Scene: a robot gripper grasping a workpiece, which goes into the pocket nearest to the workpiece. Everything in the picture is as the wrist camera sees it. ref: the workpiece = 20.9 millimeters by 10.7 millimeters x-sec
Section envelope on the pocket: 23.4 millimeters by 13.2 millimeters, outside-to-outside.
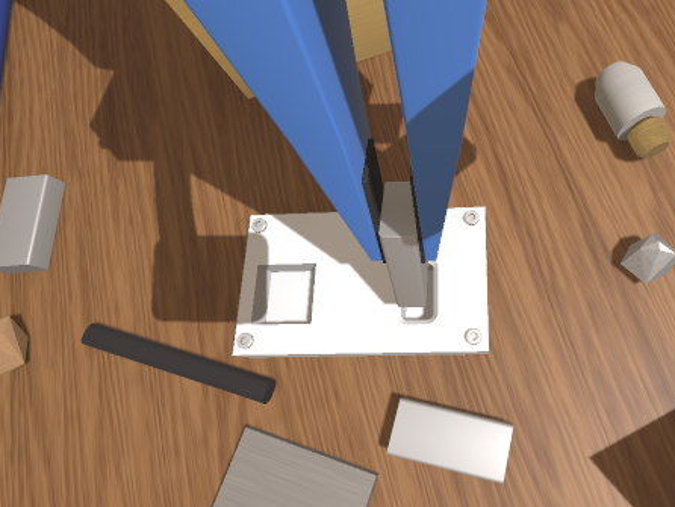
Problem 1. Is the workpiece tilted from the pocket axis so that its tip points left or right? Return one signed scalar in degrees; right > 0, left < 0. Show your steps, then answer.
Tip at (413,282)
30 mm back along its center line: (404,236)
If it were straight, that would be at (396,260)
The difference has a component of 6.2 px right
At about 3.11 px/mm, that's 6.2 / 3.11 = 2.0 mm
Its rear end leans asin(2.0 / 30) = 4° that way, so its tip points left
Answer: -4

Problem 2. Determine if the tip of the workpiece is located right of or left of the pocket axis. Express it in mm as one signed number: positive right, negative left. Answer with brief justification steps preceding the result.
Tip at (413,282), pocket at (416,290)
Gap along the axis ≈ 12.5 mm
Pushed straight in, it lands at (418,289)
Its miss has a component of 1.3 px right
Scale that way ≈ 2.46 px/mm
Offset = 1.3 / 2.46 = 0.5 mm
Answer: 0.5

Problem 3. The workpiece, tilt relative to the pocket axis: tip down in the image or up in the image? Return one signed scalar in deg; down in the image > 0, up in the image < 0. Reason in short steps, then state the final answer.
Tip at (413,282)
30 mm back along its center line: (404,236)
If it were straight, that would be at (396,260)
The difference has a component of 25.7 px up in the image
At about 3.0 px/mm, that's 25.7 / 3.0 = 8.6 mm
Its rear end leans asin(8.6 / 30) = 17° that way, so its tip points down in the image
Answer: 17

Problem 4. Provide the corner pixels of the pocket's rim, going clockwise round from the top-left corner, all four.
(401,262), (433,261), (433,318), (399,319)

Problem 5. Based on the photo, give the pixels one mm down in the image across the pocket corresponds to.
2.4
